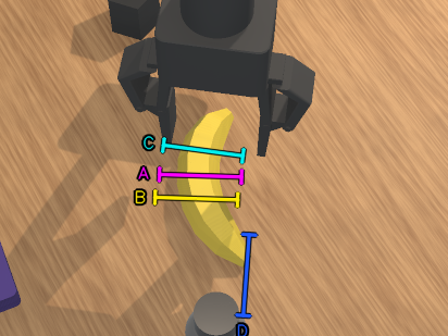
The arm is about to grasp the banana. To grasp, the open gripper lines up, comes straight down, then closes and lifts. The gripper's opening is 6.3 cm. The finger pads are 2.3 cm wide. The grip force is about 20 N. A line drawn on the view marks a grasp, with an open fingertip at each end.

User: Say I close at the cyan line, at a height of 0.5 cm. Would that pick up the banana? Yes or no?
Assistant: Yes
